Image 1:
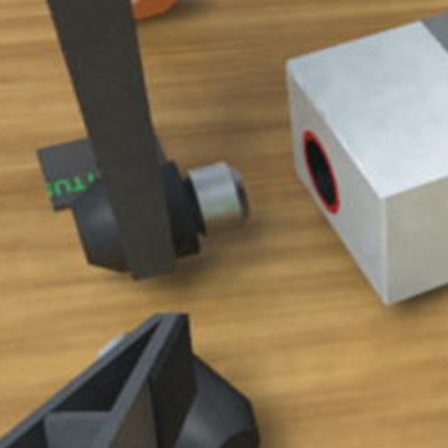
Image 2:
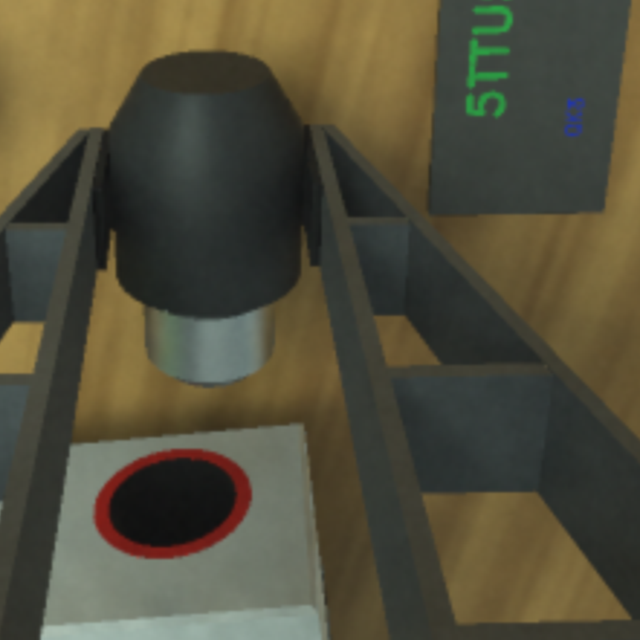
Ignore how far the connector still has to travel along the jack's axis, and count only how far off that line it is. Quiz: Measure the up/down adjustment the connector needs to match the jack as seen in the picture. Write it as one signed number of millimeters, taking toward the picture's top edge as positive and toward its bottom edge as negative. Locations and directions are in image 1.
-1.4 mm

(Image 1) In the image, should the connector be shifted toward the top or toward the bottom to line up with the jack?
Toward the bottom

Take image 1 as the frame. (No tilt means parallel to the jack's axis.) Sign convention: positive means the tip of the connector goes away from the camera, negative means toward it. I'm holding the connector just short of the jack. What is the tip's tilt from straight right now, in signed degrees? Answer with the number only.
-5

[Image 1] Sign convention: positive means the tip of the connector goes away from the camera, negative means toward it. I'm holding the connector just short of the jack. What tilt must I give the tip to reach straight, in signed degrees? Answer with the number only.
5

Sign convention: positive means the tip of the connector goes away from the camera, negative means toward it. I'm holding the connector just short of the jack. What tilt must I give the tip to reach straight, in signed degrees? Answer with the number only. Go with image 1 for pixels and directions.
5

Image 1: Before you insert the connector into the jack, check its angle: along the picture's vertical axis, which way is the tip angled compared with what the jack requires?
Down

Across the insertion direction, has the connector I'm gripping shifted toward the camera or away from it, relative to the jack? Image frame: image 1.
It has shifted away from the camera.

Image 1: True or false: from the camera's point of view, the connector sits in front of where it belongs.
False
